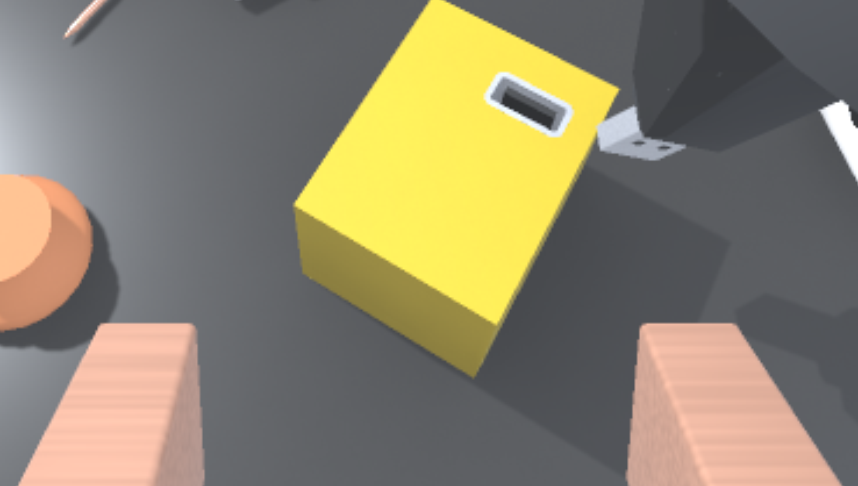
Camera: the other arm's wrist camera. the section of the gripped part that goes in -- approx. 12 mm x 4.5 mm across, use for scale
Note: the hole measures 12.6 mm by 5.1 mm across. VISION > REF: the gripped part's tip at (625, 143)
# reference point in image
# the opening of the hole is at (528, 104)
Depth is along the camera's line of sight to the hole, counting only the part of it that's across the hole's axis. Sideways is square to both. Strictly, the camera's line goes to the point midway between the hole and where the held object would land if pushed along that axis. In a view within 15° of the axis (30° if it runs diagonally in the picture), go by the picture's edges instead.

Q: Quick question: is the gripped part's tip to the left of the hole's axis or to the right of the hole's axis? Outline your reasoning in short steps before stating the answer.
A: Lower end at (625, 143), hole at (528, 104)
Gap along the axis ≈ 3.0 mm
Pushed straight in, it lands at (621, 150)
Its miss has a component of 103.6 px right
Scale that way ≈ 6.04 px/mm
Offset = 103.6 / 6.04 = 17.2 mm
=> right
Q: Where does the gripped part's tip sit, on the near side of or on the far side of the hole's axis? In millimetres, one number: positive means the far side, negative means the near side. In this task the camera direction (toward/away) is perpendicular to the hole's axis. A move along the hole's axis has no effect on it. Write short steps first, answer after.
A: Lower end at (625, 143), hole at (528, 104)
Gap along the axis ≈ 3.0 mm
Pushed straight in, it lands at (621, 150)
Its miss has a component of 6.1 px to the near side
Scale that way ≈ 5.22 px/mm
Offset = 6.1 / 5.22 = 1.2 mm
=> -1.2
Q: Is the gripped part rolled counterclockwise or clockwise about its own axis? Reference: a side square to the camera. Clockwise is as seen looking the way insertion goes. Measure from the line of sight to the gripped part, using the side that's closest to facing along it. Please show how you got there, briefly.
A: Across its lower end, its midline runs from (623, 130) to (627, 156)
Square to the camera, that would run from (618, 131) to (631, 155)
So it's rolled about 27° clockwise
=> clockwise
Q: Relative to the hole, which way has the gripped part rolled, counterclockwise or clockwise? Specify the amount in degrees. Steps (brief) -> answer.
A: Across its lower end, its midline runs from (623, 130) to (627, 156)
Matched to the hole, that would run from (629, 133) to (621, 153)
So it's rolled about 33° counterclockwise
=> 33° counterclockwise
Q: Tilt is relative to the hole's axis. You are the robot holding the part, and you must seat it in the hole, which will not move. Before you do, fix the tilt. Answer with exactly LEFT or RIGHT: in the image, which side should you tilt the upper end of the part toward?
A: LEFT
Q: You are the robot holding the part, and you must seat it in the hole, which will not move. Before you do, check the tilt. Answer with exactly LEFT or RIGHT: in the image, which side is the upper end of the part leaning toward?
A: RIGHT
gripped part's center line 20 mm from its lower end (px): (713, 101)
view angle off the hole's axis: 28°
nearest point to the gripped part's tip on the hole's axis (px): (531, 96)
